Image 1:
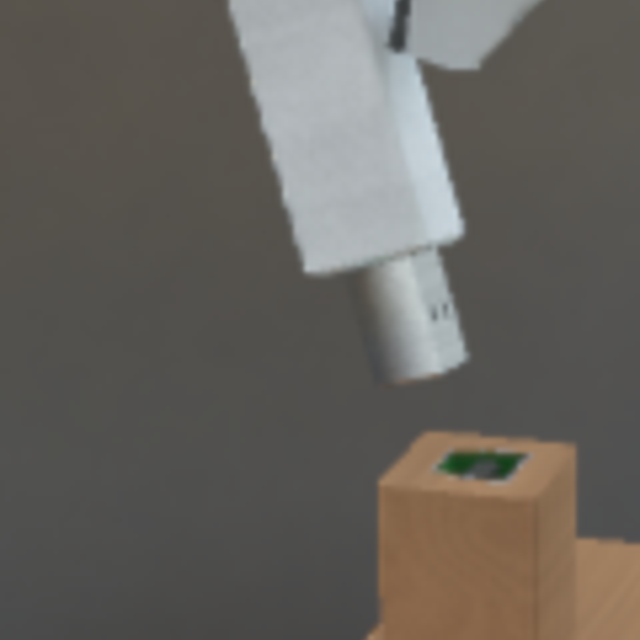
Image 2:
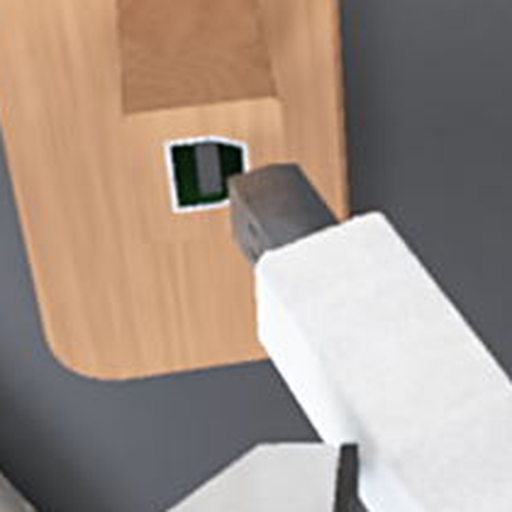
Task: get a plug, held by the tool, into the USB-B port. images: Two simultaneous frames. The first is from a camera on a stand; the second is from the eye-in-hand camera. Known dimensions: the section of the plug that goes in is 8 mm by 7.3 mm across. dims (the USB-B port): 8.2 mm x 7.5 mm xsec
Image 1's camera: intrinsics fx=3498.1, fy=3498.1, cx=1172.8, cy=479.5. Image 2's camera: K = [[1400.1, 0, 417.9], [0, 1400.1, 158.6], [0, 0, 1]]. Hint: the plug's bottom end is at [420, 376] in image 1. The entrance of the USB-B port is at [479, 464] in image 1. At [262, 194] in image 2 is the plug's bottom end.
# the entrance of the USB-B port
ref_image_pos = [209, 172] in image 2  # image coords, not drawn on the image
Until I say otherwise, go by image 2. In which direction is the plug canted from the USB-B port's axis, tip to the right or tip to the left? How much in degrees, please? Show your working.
Tip at [262, 194]
30 mm back along its center line: [415, 413]
If it were straight, that would be at [304, 407]
The difference has a component of 112.2 px to the right
At about 12.05 px/mm, that's 112.2 / 12.05 = 9.3 mm
Its rear end leans asin(9.3 / 30) = 18° that way, so its tip points to the left
Answer: Left, 18°
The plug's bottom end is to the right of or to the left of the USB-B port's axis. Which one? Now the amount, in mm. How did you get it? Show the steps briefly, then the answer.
Tip at [262, 194], USB-B port at [209, 172]
Gap along the axis ≈ 9.9 mm
Pushed straight in, it lands at [252, 139]
Its miss has a component of 47.9 px to the right
Scale that way ≈ 9.65 px/mm
Offset = 47.9 / 9.65 = 5.0 mm
Answer: Right, 5.0 mm
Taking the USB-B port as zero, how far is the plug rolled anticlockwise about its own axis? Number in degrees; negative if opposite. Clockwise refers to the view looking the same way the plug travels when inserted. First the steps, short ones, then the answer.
Across its tip, its midline runs from [228, 206] to [296, 182]
Matched to the USB-B port, that would run from [228, 206] to [296, 182]
So it's rolled about 0°
Answer: 0
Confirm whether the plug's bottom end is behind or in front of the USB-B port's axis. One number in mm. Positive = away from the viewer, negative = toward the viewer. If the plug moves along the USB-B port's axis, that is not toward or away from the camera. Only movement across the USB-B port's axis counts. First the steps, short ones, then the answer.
Image 2: tip at [262, 194], USB-B port at [209, 172]
Image 1: tip at [420, 376], USB-B port at [479, 464]
Let g be the gap along the axis, d the offset away from image 2's camera, and s the offset to the right in image 2
s ≈ 5.0 mm
In image 2 it looks 2.8 mm out along the axis: 0.57 g + 0.82 d - 0.02 s = 2.8
In image 1 it looks 8.7 mm out along the axis: 0.94 g + 0.33 d + 0.08 s = 8.7
Solving: g = 10.0 mm, d = -3.4 mm
Answer: -3.4
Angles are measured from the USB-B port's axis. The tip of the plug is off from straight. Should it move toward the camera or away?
away
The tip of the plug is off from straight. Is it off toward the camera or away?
toward
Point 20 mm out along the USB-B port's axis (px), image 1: [478, 272]
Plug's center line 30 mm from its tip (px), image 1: [336, 78]
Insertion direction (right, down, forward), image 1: [-0.06, 0.94, 0.34]
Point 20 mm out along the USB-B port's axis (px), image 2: [226, 293]
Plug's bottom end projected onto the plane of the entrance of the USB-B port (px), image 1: [421, 471]
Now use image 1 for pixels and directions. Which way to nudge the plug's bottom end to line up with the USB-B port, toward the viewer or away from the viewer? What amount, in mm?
Away, 2.0 mm
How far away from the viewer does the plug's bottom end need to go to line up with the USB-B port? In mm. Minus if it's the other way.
2.0
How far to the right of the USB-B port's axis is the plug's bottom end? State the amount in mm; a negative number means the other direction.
-5.6
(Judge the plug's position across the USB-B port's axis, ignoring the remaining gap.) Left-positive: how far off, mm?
5.6 mm
